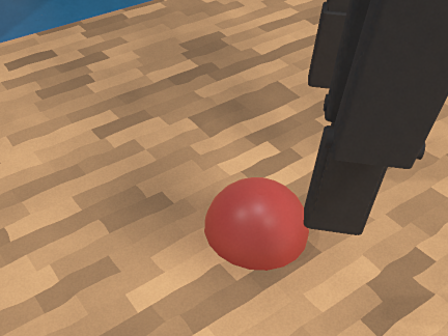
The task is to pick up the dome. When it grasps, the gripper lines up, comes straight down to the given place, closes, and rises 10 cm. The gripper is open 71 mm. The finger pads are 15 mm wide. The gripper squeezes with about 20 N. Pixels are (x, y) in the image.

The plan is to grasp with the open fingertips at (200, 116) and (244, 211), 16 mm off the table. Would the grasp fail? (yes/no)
yes
